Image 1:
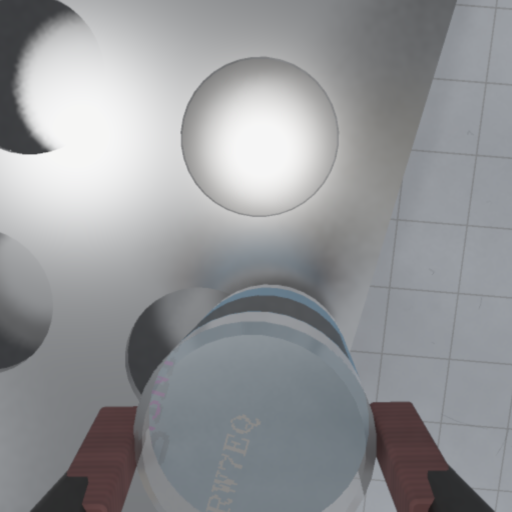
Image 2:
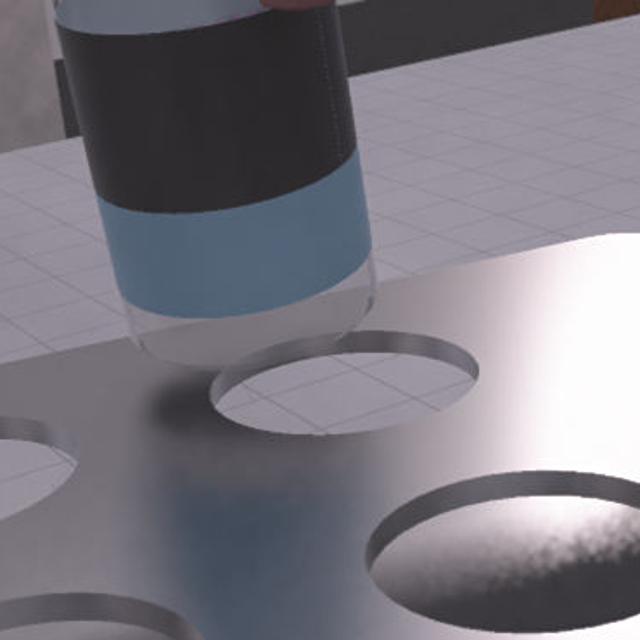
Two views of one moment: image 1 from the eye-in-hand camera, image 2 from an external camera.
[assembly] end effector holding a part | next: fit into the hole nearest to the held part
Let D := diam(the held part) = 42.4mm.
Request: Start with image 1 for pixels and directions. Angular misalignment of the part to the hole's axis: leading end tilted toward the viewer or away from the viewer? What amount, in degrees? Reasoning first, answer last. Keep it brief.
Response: Leading end at [269, 359]
50 mm back along its center line: [259, 413]
If it were straight, that would be at [272, 439]
The difference has a component of 24.0 px toward the viewer
At about 4.72 px/mm, that's 24.0 / 4.72 = 5.1 mm
Its back end leans asin(5.1 / 50) = 6° that way, so its leading end points away from the viewer
Answer: 6° away
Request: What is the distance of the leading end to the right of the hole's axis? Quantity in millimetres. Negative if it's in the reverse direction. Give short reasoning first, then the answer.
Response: Leading end at [269, 359], hole at [199, 360]
Gap along the axis ≈ 7.0 mm
Pushed straight in, it lands at [269, 351]
Its miss has a component of 68.0 px to the right
Scale that way ≈ 3.46 px/mm
Offset = 68.0 / 3.46 = 19.7 mm
Answer: 19.7
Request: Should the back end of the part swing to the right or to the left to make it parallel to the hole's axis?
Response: Right
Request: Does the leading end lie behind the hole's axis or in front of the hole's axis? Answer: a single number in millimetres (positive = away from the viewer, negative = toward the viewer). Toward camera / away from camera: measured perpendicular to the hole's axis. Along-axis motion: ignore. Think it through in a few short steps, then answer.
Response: Image 1: leading end at [269, 359], hole at [199, 360]
Image 2: leading end at [255, 315], hole at [344, 378]
Let g be the gap along the axis, d the offset away from image 1's camera, and s the offset to the right in image 1
s ≈ 19.6 mm
In image 1 it looks -5.7 mm out along the axis: 0.33 g + 0.93 d - 0.15 s = -5.7
In image 2 it looks 12.0 mm out along the axis: 0.93 g + 0.17 d + 0.33 s = 12.0
Solving: g = 6.9 mm, d = -5.4 mm
Answer: -5.4
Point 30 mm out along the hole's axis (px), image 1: [187, 400]
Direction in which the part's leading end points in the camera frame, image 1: [0.08, -0.04, 1.00]
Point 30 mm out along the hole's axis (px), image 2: [326, 198]
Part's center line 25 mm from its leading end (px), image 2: [228, 176]
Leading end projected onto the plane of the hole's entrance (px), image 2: [259, 353]
